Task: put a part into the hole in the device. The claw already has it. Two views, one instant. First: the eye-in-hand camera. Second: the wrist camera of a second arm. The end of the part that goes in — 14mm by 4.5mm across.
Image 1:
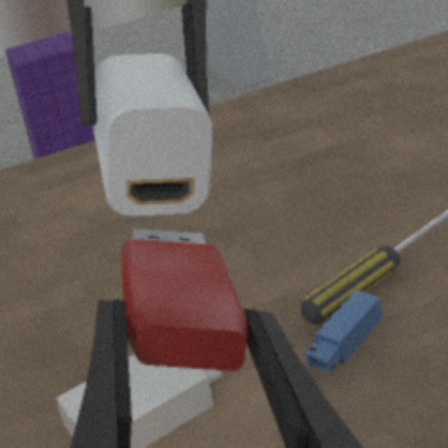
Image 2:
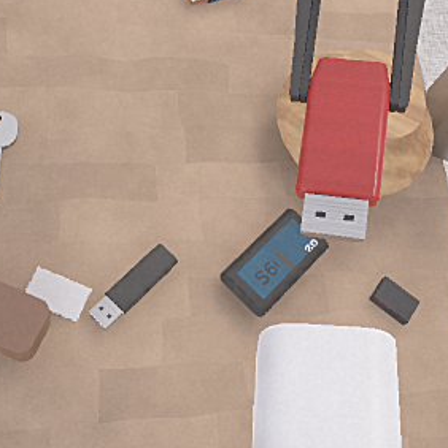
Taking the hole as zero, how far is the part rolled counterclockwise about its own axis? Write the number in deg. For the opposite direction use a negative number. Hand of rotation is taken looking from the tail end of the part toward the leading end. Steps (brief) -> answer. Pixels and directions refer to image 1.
Across its leading end, its midline runs from (131,239) to (201,243)
Matched to the hole, that would run from (131,241) to (201,241)
So it's rolled about 4° clockwise
So: -4
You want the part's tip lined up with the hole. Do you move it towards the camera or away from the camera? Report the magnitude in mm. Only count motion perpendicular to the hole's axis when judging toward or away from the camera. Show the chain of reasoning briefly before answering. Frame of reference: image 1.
Image 1: leading end at (166,241), hole at (160,191)
Image 2: leading end at (331,237), hole at (315,358)
Let g be the gap along the axis, d the offset away from image 1's camera, and s the offset to the right in image 1
s ≈ -2.0 mm
In image 1 it looks 9.7 mm out along the axis: 0.52 g + 0.86 d + 0.01 s = 9.7
In image 2 it looks 26.2 mm out along the axis: 0.96 g - 0.25 d + 0.11 s = 26.2
Solving: g = 26.3 mm, d = -4.6 mm
So: away, 4.6 mm
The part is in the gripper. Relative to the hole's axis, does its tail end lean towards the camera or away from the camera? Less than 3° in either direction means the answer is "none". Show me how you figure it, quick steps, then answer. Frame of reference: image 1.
If it were straight, the part would be seen about 34° from end-on
It's seen about 21° from end-on
Its tail end leans 34 - 21 = 13° towards the camera, so its leading end points away from the camera
So: towards
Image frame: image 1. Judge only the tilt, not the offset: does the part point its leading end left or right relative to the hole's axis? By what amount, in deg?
right, 1°
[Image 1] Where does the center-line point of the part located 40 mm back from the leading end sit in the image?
(188,339)
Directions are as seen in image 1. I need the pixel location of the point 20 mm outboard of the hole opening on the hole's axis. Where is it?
(175,239)
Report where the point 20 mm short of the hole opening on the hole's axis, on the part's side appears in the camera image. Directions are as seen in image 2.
(315,269)
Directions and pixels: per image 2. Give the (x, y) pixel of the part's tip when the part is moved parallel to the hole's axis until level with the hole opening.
(332,354)
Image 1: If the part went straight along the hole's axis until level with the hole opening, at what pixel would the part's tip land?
(147,178)
